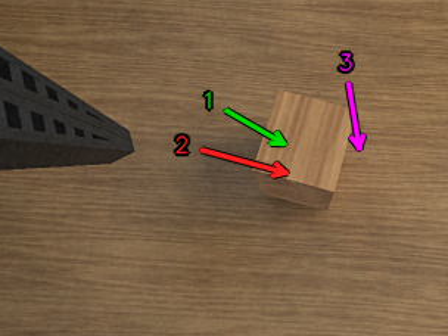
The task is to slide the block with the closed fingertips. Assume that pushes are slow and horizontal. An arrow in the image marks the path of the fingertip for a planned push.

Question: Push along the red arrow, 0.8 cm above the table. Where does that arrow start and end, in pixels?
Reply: From [202, 150] to [285, 172]

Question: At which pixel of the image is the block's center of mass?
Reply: [304, 155]

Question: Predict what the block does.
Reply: It slides, and turns counterclockwise by about 15° (seen from above).
